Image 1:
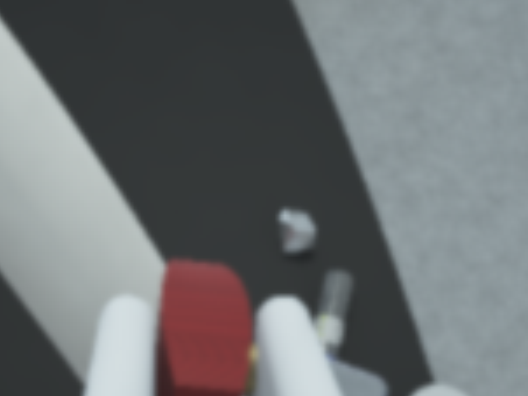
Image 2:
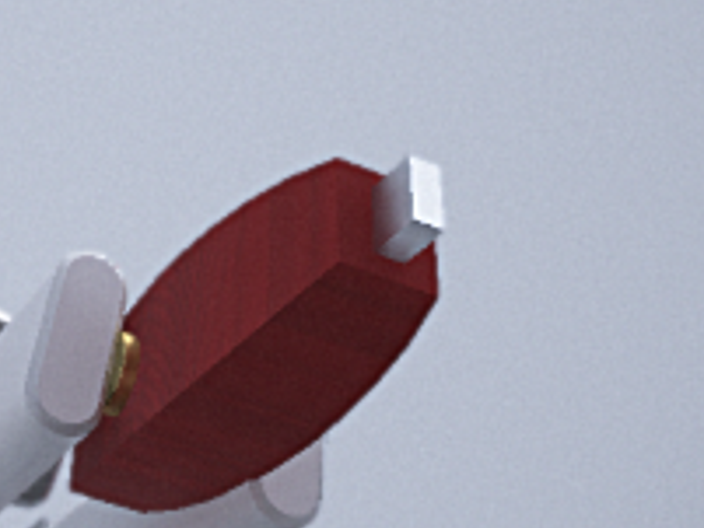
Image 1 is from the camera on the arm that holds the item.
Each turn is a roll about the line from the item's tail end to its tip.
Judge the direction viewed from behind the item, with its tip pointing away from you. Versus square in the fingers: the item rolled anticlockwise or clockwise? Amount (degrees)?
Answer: clockwise, 6°

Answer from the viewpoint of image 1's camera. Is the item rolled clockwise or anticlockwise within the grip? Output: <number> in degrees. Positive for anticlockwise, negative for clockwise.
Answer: -6

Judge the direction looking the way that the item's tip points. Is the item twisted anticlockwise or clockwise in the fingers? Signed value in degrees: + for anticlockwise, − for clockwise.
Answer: -6
